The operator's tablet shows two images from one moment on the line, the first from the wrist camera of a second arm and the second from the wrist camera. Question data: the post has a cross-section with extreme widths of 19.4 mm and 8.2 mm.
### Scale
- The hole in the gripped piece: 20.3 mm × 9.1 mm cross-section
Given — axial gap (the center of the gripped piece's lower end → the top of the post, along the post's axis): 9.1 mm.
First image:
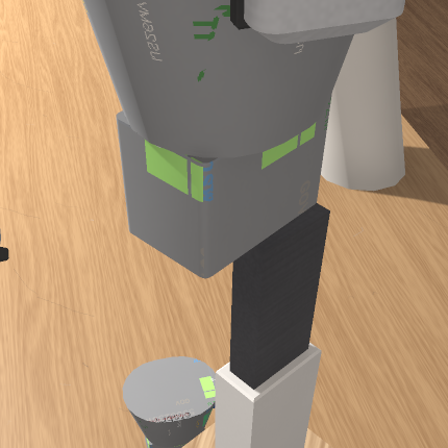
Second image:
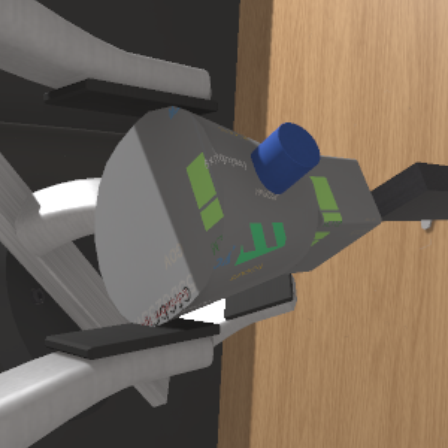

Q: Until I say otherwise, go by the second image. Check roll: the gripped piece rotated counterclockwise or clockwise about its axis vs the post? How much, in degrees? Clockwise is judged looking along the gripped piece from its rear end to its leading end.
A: counterclockwise, 4°
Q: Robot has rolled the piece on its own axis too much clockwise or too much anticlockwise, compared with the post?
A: anticlockwise
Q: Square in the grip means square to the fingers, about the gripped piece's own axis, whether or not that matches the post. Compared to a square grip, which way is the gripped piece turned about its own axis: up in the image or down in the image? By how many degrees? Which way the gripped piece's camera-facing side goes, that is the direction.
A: up, 27°
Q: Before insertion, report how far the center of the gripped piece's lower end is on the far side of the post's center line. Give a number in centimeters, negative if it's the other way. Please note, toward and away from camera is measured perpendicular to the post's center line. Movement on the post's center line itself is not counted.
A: 1.44
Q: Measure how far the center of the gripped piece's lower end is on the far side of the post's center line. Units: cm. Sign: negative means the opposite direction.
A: 1.44
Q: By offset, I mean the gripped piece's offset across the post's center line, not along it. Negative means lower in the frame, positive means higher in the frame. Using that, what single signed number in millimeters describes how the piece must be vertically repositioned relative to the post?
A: +6.8 mm
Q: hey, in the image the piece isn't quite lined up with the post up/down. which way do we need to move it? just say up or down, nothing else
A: up
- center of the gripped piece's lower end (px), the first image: [225, 216]
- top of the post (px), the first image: [283, 221]
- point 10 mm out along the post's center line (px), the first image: [287, 177]
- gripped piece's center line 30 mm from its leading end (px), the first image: [228, 43]
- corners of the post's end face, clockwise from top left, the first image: [233, 232], [300, 193], [330, 210], [264, 252]
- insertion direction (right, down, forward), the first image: [-0.02, 0.65, 0.76]
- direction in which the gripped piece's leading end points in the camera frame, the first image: [-0.02, 0.65, 0.76]
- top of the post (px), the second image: [395, 192]
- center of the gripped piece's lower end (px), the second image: [332, 216]
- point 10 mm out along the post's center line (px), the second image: [371, 191]
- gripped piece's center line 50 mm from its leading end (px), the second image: [157, 218]
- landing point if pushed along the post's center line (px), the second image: [354, 216]
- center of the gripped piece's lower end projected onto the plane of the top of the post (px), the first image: [224, 256]
